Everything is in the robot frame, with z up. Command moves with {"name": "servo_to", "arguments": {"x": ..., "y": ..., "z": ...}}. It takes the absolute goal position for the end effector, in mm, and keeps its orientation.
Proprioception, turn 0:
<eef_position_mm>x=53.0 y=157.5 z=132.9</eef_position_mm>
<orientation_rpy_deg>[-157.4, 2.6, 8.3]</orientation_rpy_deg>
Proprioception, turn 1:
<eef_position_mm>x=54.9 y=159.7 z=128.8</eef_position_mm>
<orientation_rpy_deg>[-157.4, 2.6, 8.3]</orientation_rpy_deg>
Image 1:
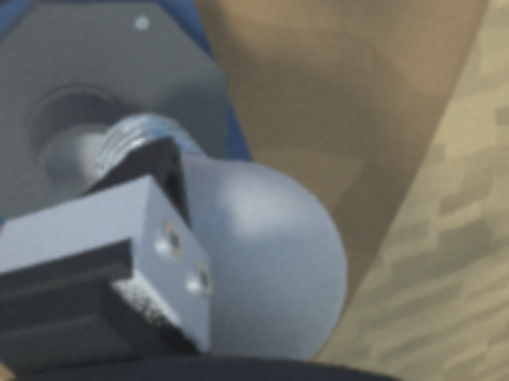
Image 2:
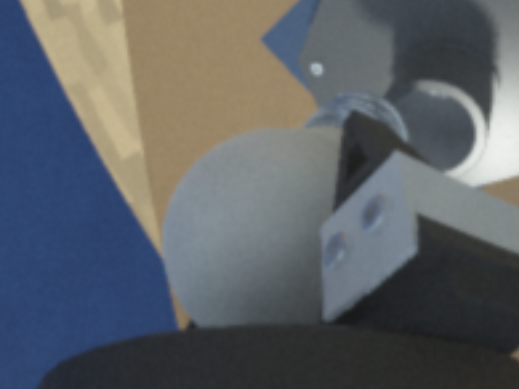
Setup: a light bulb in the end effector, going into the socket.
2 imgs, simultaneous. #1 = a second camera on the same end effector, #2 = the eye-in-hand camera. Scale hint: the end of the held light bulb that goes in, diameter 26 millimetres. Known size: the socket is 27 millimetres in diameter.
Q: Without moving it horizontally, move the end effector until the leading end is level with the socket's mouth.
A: {"name": "servo_to", "arguments": {"x": 54.9, "y": 159.7, "z": 113.9}}

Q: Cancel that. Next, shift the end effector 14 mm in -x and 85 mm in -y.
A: {"name": "servo_to", "arguments": {"x": 40.9, "y": 74.7, "z": 128.8}}

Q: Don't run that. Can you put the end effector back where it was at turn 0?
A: {"name": "servo_to", "arguments": {"x": 53.0, "y": 157.5, "z": 132.9}}

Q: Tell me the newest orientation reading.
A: [-157.4, 2.6, 8.3]
